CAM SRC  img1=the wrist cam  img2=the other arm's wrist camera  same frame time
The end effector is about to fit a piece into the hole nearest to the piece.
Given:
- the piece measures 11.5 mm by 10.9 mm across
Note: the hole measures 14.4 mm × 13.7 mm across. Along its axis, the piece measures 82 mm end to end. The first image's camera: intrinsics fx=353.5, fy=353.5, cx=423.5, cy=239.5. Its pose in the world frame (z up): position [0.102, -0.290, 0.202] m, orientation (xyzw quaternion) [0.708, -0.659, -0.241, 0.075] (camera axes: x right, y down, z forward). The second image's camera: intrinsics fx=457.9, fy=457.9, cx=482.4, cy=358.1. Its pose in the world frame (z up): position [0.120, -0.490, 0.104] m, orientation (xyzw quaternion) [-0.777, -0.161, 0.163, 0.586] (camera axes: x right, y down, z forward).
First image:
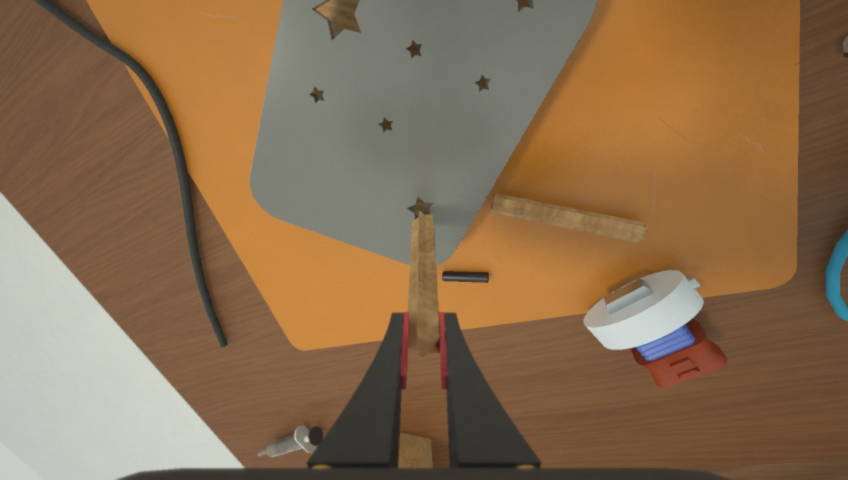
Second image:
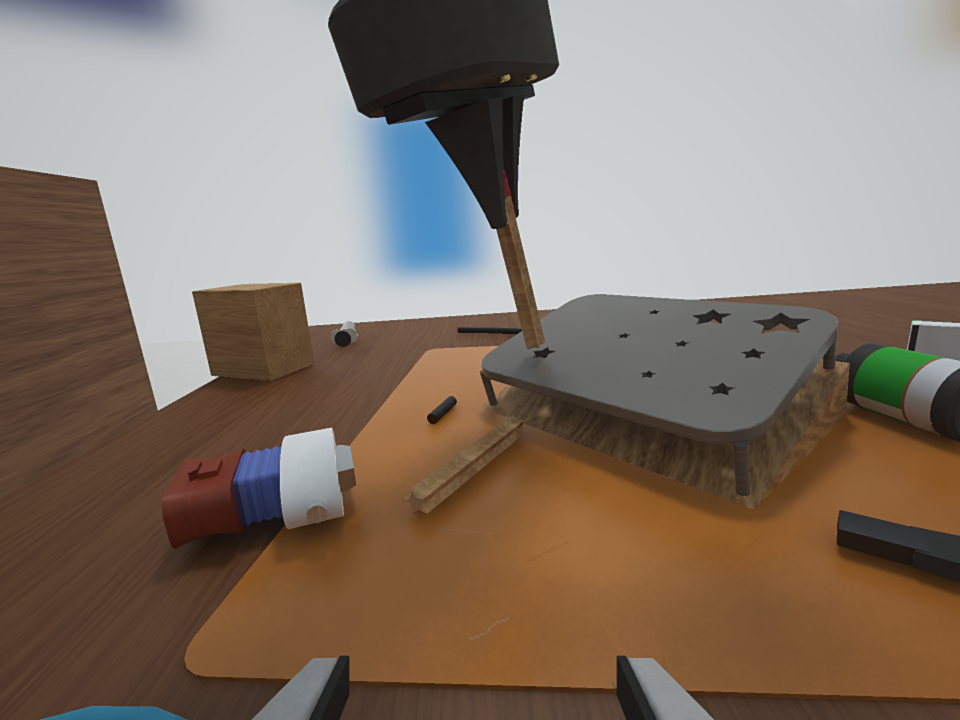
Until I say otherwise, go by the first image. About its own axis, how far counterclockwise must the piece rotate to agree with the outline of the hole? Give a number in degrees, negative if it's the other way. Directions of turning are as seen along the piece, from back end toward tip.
-11.2

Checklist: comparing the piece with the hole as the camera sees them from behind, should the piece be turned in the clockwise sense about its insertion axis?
Yes

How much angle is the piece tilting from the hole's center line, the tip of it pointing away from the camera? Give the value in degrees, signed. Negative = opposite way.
0.0

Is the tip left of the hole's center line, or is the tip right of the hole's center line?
Right

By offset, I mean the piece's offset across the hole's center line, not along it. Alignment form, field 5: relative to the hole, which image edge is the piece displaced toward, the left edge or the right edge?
Right edge

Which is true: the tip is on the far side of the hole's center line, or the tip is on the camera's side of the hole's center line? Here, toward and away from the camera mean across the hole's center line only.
Far side

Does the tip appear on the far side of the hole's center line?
Yes
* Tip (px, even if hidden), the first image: (423, 220)
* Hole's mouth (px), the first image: (421, 209)
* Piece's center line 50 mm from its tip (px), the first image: (424, 282)
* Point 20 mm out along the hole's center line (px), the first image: (421, 229)
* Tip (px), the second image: (535, 345)
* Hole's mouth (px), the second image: (542, 353)
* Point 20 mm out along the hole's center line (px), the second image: (535, 321)
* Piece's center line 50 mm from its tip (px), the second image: (514, 261)
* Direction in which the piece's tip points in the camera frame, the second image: [0.27, 0.87, 0.41]
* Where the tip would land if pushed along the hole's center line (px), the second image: (537, 354)
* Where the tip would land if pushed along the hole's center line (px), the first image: (423, 214)
